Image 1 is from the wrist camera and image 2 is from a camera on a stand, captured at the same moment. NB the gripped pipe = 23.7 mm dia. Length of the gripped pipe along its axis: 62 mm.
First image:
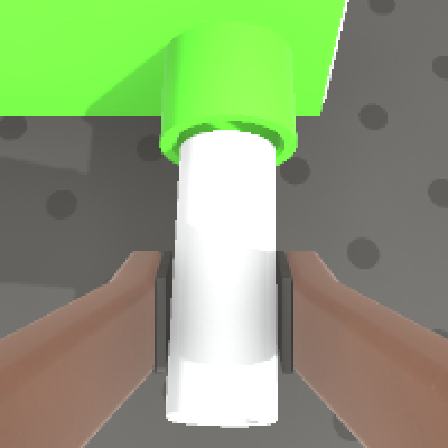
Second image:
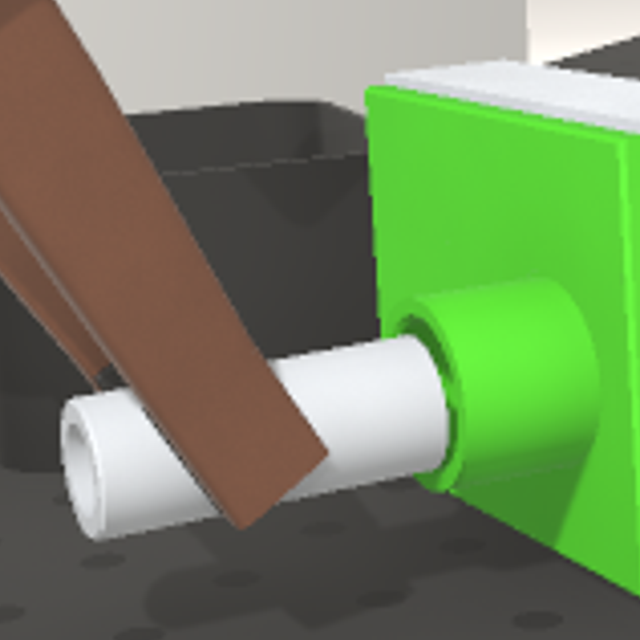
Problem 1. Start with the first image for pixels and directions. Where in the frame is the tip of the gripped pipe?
[227, 151]

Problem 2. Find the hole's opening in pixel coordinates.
[228, 146]

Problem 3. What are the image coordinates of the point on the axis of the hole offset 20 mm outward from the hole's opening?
[228, 223]

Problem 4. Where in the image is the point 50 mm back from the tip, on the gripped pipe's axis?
[222, 362]

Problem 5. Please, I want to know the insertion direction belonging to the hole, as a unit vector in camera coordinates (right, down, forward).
[0.00, -0.85, 0.52]

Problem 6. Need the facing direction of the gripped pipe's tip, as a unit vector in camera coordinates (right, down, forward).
[0.02, -0.87, 0.50]

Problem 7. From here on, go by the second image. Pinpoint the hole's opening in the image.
[421, 394]

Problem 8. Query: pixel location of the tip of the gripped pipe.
[418, 402]

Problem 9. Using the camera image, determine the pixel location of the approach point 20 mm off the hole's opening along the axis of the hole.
[317, 413]

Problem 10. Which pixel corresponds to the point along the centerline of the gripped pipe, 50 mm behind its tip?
[147, 456]

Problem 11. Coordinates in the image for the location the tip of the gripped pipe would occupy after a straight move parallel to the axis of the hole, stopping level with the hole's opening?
[421, 401]

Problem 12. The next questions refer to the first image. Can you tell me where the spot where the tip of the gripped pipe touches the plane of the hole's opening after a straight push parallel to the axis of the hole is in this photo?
[227, 149]

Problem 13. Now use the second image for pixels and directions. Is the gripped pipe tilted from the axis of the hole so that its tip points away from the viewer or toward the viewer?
Toward

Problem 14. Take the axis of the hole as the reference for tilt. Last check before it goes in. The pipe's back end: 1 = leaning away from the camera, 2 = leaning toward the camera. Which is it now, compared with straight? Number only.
1

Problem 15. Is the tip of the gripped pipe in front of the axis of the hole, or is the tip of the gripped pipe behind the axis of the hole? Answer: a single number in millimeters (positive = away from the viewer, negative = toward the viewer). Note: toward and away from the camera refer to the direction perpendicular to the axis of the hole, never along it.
0.6

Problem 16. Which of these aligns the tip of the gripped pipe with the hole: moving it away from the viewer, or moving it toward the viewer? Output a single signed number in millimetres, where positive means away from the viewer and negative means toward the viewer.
-0.6

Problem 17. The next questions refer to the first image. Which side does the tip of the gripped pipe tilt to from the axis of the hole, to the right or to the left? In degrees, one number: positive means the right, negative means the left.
1
